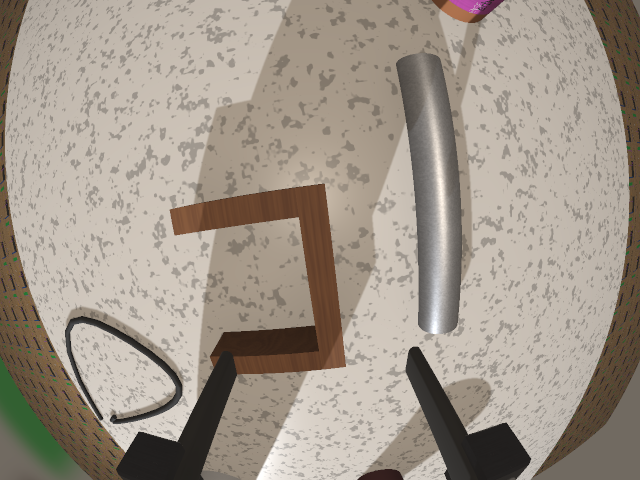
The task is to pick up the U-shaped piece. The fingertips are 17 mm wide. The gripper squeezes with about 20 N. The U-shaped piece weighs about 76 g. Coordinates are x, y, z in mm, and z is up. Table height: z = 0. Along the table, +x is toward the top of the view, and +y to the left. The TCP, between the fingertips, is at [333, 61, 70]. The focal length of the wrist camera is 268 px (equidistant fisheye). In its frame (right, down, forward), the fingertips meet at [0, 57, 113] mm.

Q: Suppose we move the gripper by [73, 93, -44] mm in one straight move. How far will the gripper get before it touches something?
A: About 107 mm
